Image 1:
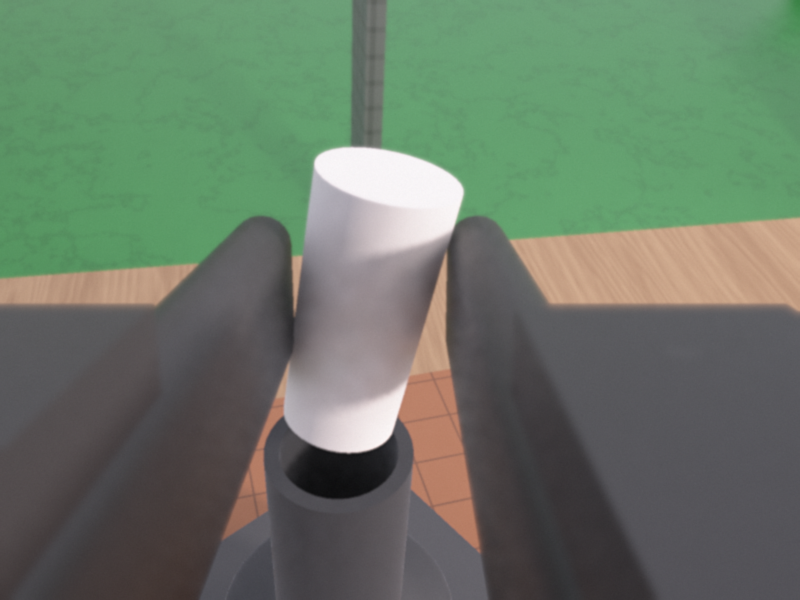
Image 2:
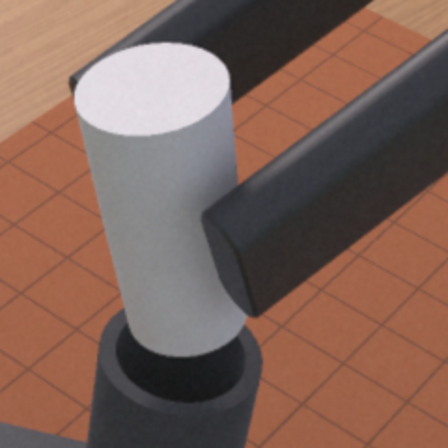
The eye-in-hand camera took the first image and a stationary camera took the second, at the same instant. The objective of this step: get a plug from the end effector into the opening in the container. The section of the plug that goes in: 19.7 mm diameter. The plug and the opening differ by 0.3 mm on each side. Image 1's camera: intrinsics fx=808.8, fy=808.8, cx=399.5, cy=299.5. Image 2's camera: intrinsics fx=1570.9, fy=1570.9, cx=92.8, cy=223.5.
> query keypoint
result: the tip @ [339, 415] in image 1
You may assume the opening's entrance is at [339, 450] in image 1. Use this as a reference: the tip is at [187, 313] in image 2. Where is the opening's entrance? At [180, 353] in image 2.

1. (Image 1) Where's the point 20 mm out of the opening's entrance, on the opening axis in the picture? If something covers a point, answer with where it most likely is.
[339, 365]
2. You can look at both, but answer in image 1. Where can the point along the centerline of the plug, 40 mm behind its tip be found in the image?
[386, 189]
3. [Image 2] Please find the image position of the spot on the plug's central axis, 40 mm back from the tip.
[153, 100]
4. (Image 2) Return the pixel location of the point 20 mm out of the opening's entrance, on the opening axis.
[197, 259]
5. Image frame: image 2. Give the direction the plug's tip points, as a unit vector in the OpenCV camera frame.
[0.15, 0.76, 0.64]
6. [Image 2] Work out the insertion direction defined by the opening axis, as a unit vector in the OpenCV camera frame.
[-0.08, 0.75, 0.66]
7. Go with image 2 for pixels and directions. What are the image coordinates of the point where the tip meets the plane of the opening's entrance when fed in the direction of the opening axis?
[180, 353]
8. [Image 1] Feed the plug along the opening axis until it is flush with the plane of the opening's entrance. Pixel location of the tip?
[339, 450]
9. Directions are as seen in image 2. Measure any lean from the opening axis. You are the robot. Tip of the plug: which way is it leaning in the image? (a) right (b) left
a
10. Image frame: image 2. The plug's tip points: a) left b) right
b
